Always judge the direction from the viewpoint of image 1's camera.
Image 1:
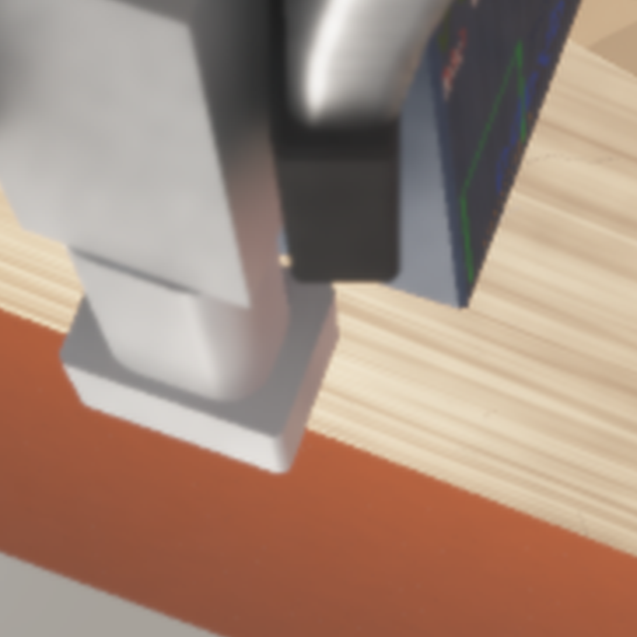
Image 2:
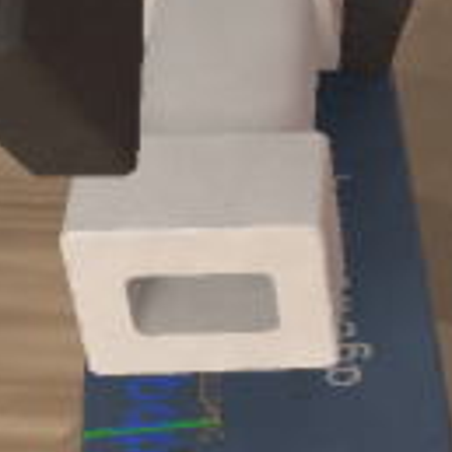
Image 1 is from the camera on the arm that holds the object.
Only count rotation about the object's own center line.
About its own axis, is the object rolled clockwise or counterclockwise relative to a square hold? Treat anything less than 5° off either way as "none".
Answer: Clockwise

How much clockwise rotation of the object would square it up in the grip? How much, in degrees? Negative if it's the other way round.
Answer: -20

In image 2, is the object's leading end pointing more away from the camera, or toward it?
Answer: Toward
